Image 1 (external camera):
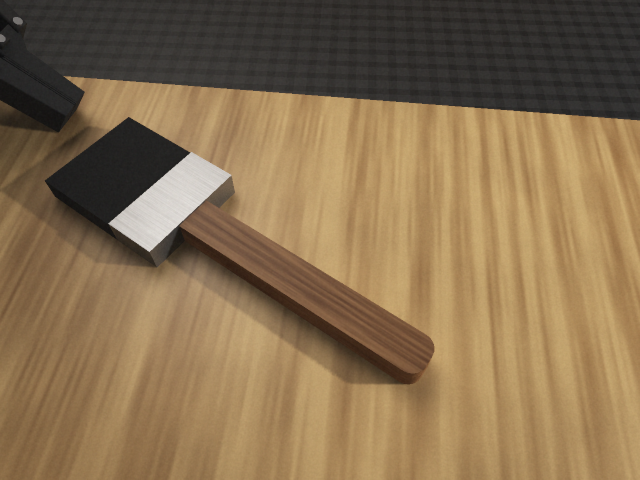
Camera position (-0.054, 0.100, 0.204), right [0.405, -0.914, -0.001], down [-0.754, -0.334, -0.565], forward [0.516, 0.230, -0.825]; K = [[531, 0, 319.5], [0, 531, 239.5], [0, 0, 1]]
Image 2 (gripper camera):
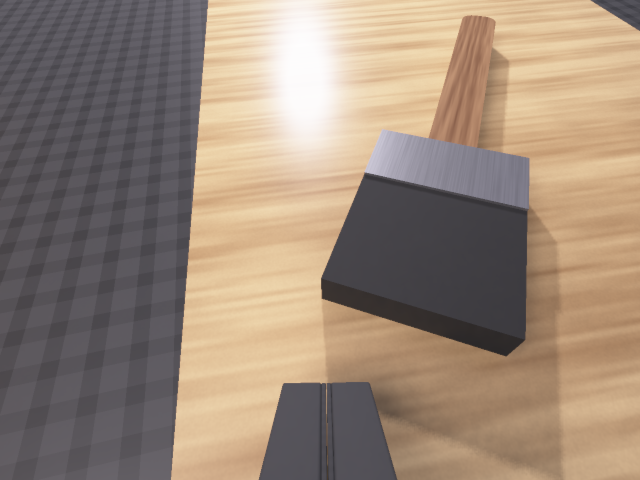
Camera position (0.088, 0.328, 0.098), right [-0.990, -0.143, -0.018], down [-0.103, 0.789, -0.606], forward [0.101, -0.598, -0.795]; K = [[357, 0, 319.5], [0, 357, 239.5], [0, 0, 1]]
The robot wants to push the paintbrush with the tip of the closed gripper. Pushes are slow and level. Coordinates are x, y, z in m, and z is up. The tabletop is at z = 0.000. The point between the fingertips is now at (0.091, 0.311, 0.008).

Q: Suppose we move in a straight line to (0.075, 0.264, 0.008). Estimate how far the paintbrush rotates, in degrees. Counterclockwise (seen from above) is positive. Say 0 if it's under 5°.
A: 0

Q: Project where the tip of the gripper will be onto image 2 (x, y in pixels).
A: (396, 259)

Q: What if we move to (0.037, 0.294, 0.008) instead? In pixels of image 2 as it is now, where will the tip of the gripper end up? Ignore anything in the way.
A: (554, 375)

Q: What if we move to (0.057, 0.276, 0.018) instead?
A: (474, 282)

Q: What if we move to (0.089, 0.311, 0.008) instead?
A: (334, 418)

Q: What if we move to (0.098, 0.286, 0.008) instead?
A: (314, 314)
